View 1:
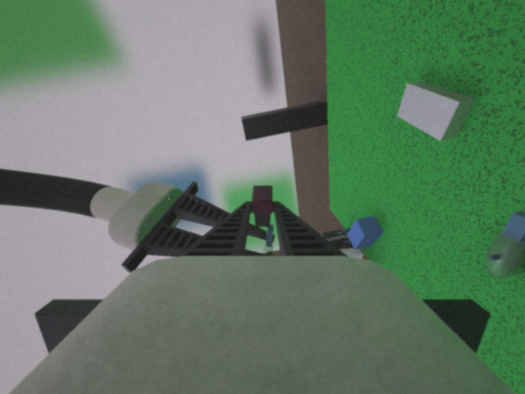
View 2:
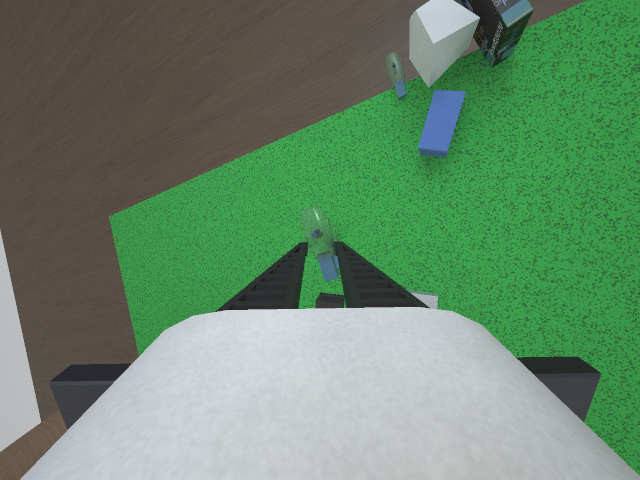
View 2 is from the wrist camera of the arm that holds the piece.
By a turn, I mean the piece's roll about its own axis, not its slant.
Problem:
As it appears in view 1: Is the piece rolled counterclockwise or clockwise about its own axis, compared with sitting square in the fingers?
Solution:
counterclockwise
